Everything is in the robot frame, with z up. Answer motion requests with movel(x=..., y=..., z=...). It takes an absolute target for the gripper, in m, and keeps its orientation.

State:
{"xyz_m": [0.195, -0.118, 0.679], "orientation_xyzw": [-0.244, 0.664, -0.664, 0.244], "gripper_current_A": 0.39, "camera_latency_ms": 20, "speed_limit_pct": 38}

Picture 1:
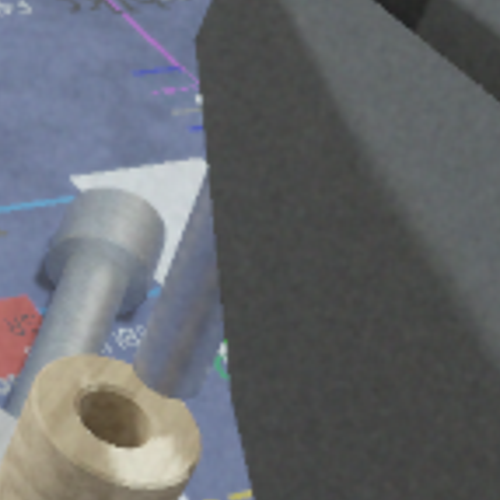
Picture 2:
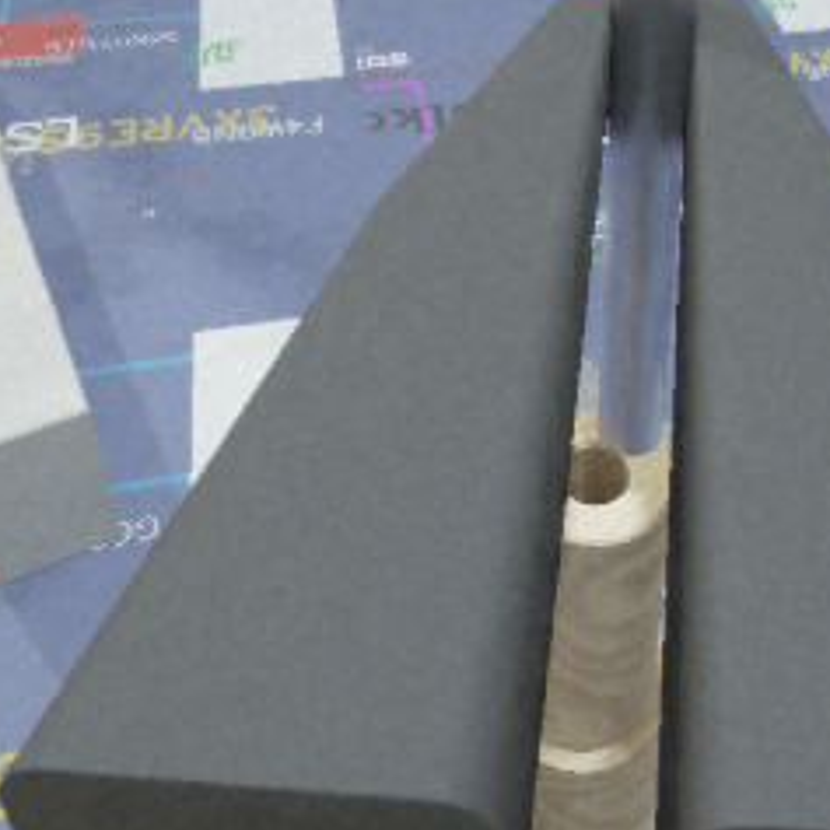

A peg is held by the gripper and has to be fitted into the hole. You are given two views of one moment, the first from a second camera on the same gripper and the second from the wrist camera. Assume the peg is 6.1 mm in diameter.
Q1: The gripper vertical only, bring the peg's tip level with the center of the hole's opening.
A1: movel(x=0.195, y=-0.118, z=0.674)
